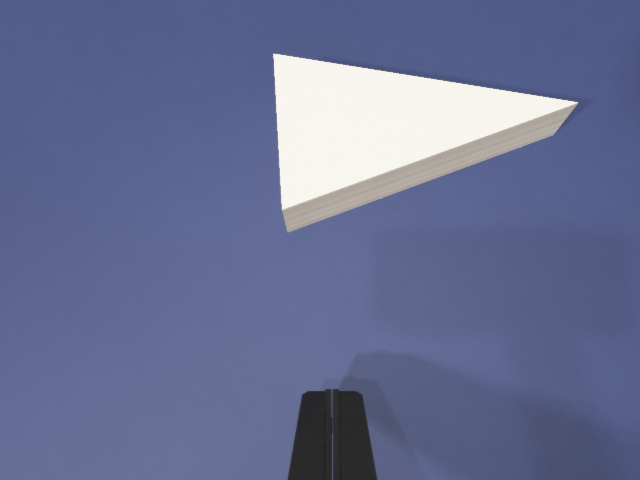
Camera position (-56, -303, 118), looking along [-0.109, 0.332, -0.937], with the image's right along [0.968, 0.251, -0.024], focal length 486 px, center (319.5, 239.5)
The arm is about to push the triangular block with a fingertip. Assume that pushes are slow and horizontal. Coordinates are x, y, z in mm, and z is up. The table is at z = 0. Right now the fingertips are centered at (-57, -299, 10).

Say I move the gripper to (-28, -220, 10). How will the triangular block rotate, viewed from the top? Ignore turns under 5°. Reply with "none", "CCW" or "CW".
CCW
